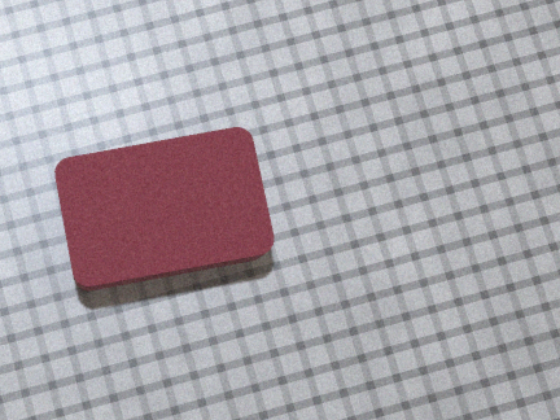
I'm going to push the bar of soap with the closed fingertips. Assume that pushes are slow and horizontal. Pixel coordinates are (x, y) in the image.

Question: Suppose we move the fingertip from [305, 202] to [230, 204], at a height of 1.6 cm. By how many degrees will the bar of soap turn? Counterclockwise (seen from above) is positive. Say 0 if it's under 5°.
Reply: 0
